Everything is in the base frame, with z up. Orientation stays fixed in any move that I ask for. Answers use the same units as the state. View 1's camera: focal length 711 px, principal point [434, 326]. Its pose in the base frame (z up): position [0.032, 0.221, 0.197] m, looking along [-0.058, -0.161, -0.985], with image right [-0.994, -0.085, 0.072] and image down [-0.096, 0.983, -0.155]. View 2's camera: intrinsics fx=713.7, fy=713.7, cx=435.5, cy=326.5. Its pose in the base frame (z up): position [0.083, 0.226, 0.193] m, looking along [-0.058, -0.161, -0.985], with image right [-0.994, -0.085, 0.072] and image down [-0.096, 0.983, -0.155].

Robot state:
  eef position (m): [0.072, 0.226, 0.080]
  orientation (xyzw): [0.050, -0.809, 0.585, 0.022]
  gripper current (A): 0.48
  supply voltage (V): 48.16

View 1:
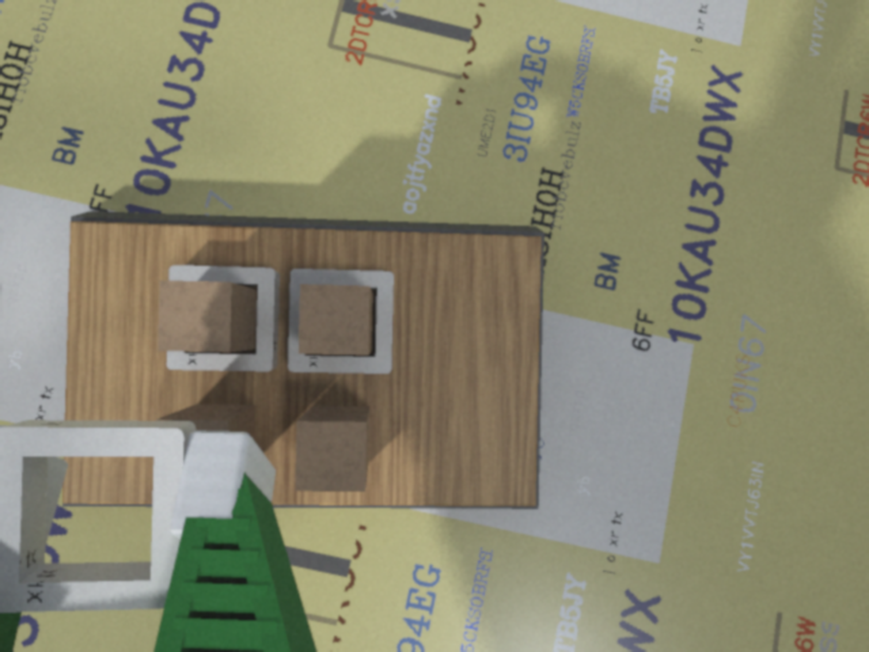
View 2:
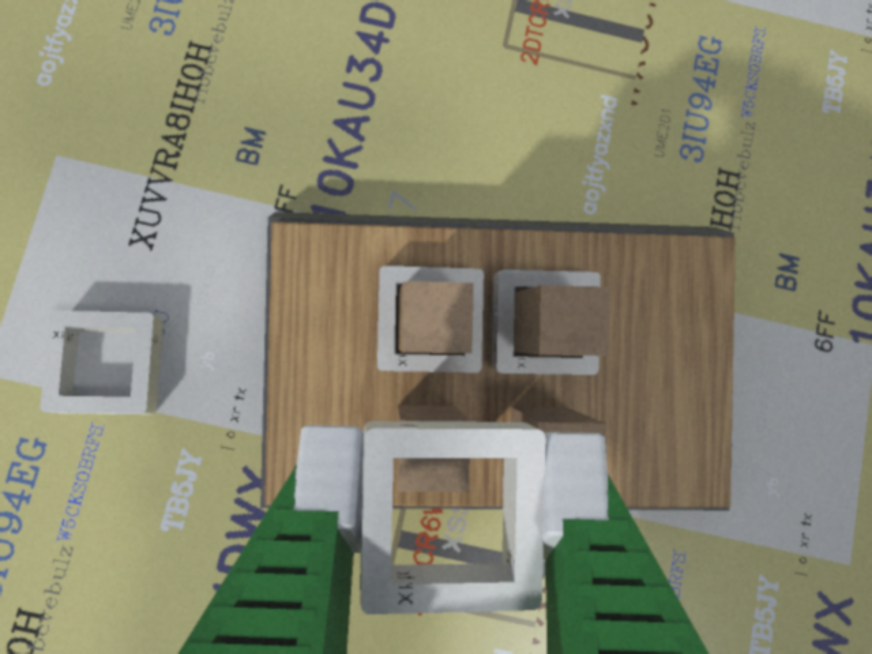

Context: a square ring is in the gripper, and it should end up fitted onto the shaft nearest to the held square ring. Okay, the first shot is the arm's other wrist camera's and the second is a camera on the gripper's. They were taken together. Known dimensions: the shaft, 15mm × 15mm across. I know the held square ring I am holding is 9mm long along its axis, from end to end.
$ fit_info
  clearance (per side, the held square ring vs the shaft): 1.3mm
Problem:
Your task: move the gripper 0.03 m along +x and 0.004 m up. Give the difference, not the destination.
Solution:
[0.030, 0.000, 0.004]
